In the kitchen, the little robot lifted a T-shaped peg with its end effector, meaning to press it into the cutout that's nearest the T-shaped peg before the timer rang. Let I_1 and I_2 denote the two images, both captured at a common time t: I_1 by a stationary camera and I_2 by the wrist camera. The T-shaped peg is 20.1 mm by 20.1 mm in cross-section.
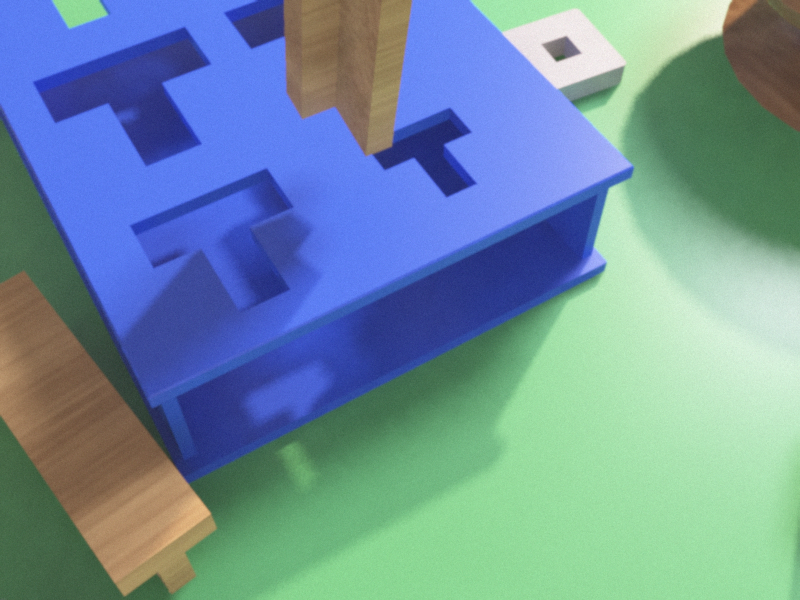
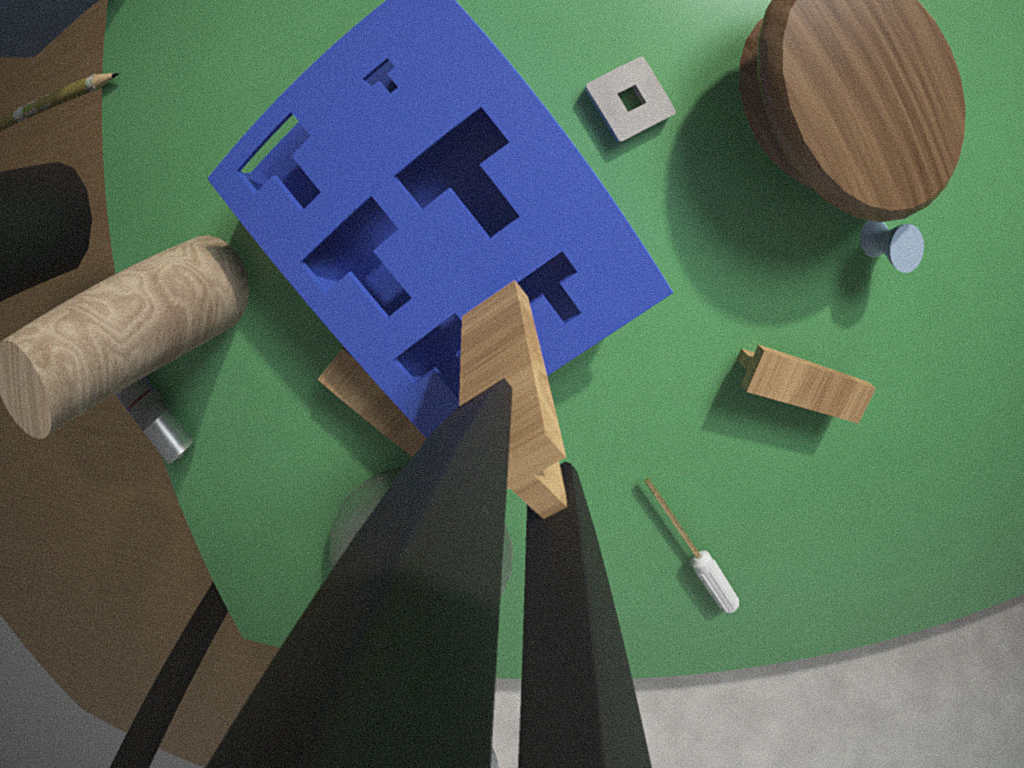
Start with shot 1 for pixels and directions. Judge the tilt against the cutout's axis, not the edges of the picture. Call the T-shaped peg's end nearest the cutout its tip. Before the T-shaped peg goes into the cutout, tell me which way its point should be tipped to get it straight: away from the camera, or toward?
Toward

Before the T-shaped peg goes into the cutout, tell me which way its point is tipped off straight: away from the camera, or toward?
Away

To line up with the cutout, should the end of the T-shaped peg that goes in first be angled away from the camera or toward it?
toward

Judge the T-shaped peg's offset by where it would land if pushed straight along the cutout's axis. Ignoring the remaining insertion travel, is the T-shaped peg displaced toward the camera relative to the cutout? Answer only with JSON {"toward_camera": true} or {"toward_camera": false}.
{"toward_camera": true}

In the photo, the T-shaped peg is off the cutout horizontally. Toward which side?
The left side

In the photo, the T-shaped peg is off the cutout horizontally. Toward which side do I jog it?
The right side

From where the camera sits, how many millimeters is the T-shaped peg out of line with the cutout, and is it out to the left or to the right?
16.1 mm, to the left

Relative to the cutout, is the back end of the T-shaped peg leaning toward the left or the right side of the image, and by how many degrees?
Toward the right side, 5 degrees

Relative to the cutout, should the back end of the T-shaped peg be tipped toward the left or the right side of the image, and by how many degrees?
Toward the left side, 5 degrees

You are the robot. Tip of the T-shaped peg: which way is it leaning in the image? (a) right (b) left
b
